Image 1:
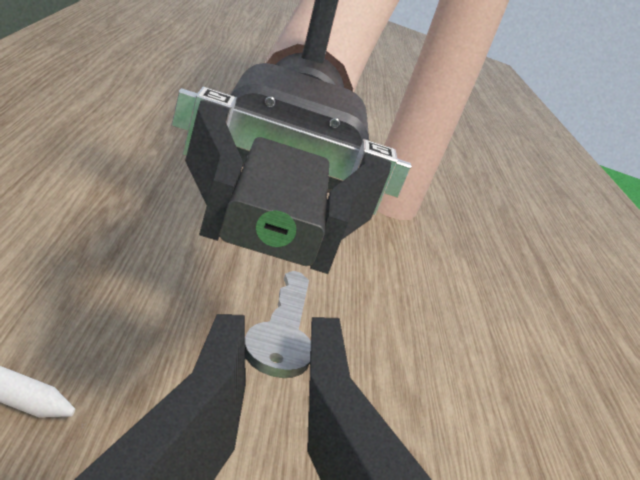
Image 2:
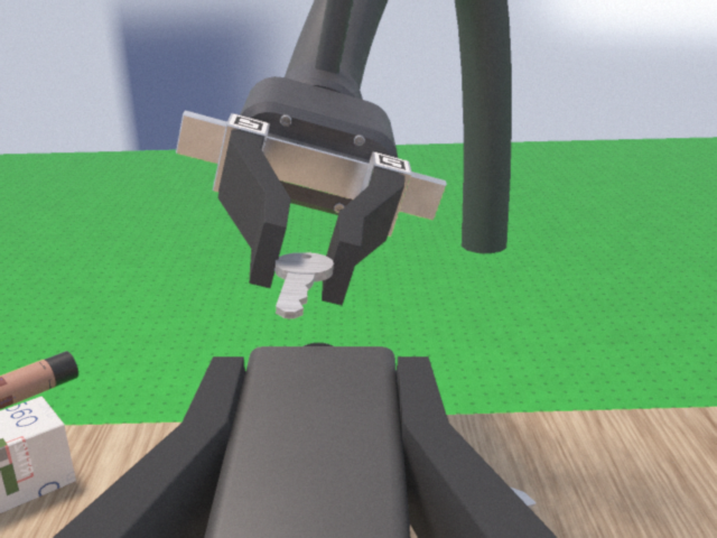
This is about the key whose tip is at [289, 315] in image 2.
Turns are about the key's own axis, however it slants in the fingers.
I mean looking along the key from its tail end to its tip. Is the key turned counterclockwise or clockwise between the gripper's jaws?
Clockwise
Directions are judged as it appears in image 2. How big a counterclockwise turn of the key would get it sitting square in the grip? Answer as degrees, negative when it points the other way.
-13
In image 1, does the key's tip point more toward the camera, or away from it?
Away
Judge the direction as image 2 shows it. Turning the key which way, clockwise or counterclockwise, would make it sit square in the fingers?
Clockwise
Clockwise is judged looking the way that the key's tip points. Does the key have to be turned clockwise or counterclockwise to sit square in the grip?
Counterclockwise
